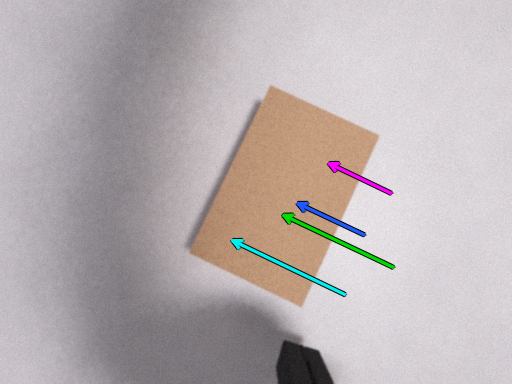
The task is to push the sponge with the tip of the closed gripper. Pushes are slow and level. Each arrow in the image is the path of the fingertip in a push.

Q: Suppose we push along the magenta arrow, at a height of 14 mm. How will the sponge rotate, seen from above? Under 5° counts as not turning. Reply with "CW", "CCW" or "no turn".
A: CCW

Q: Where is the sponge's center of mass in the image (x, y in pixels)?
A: [283, 195]
